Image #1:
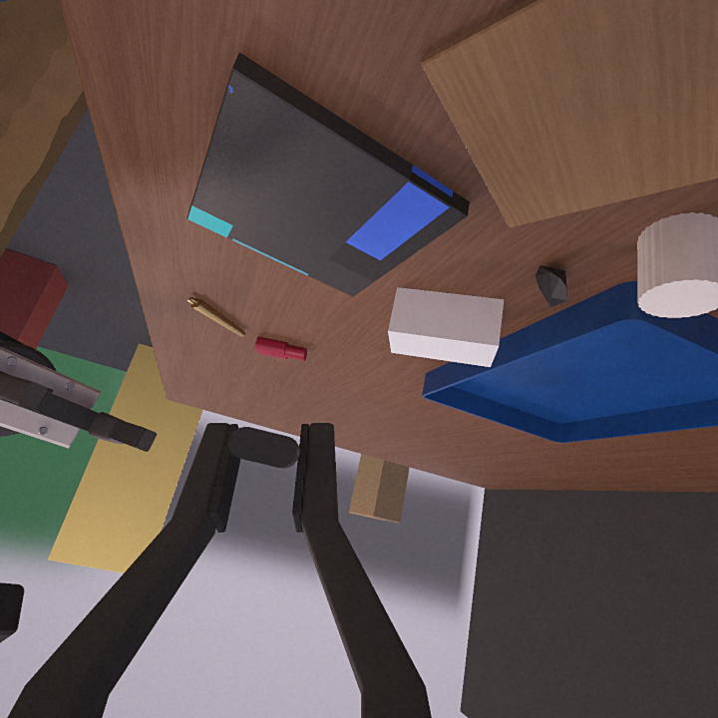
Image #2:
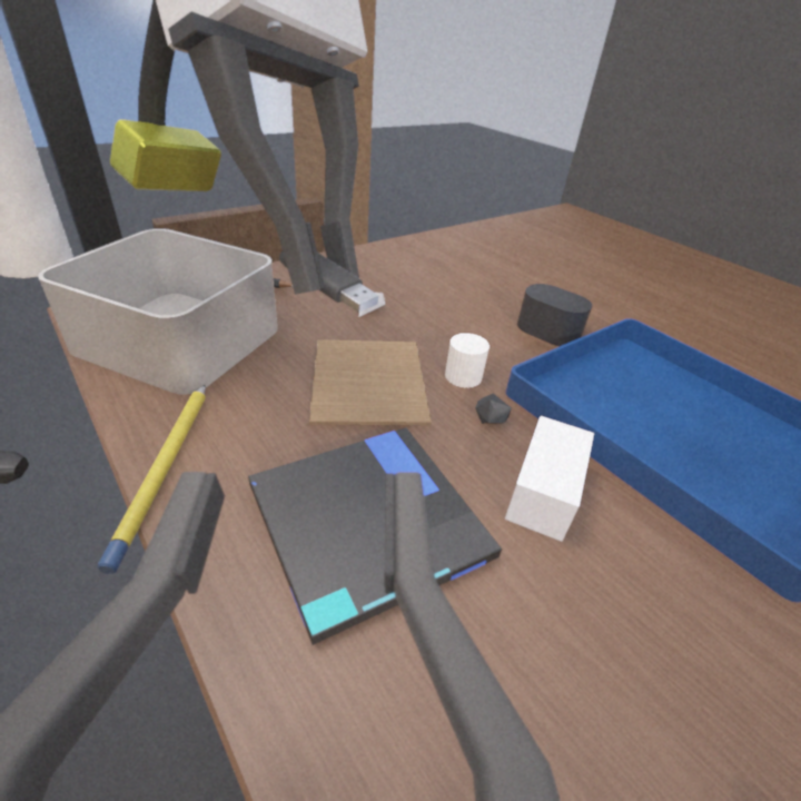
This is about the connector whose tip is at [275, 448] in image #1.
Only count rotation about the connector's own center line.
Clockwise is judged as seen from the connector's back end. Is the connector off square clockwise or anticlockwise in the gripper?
Clockwise
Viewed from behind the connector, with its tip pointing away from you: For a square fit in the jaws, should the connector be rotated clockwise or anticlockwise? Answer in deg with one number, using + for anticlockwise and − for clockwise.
13
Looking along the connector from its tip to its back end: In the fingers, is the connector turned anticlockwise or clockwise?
Anticlockwise
